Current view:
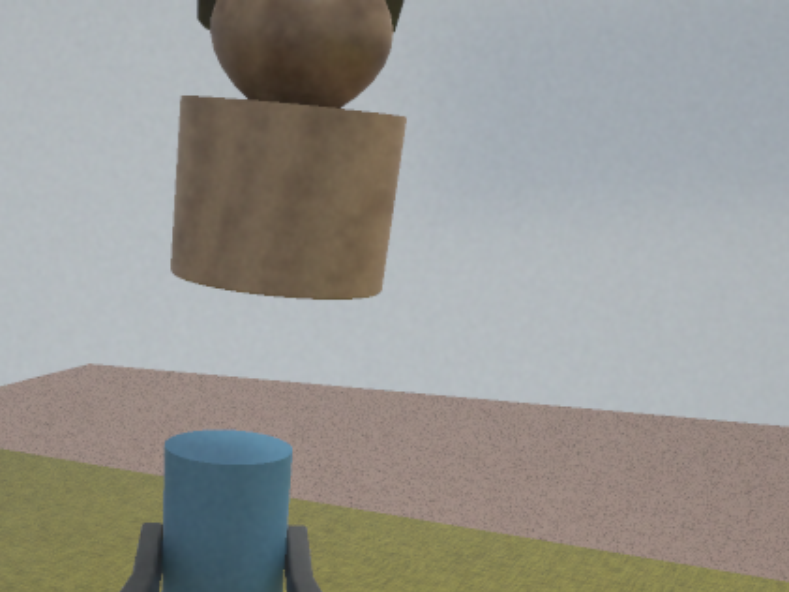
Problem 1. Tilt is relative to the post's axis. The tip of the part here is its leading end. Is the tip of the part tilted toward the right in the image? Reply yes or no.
no

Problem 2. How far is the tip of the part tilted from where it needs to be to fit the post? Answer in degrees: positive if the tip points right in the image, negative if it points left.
-2°

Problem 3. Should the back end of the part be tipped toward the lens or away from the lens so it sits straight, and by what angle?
Away from the lens, 2°

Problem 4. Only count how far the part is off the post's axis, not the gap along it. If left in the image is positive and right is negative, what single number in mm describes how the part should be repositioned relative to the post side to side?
+5.6 mm

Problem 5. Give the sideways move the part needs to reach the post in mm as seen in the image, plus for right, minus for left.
-5.6 mm

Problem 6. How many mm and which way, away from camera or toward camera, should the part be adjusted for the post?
5.6 mm away from the camera.

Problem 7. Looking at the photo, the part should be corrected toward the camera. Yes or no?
No
